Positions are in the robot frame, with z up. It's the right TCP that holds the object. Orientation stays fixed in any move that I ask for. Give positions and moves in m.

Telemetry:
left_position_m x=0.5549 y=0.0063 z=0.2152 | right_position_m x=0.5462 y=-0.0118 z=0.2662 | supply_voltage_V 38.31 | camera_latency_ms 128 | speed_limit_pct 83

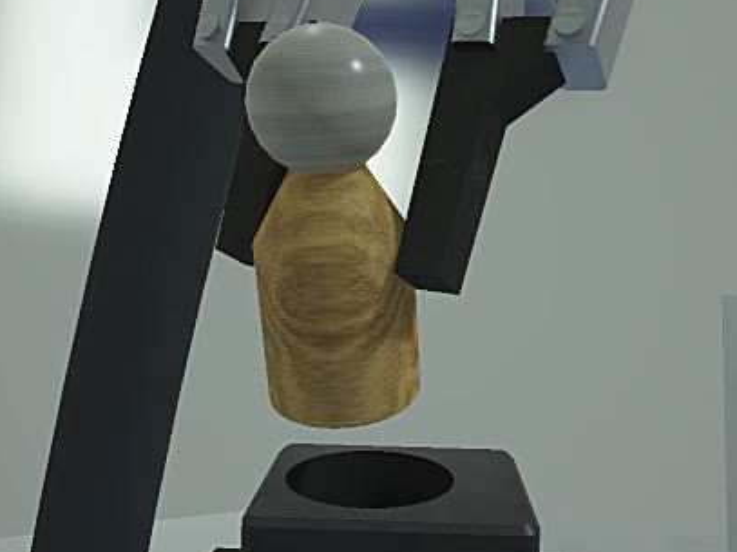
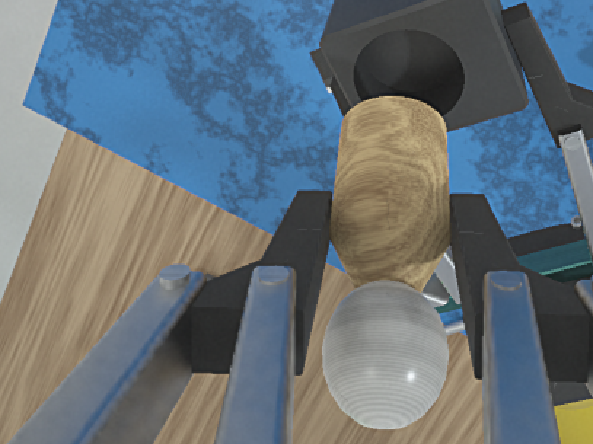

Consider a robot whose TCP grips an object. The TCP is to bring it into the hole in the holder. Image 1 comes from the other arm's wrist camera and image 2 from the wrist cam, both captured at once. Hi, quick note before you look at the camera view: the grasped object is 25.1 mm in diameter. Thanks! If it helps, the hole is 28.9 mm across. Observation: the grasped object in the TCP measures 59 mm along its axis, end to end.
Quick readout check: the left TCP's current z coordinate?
0.2152
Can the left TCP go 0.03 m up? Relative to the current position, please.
x=0.0000 y=0.0000 z=0.0300
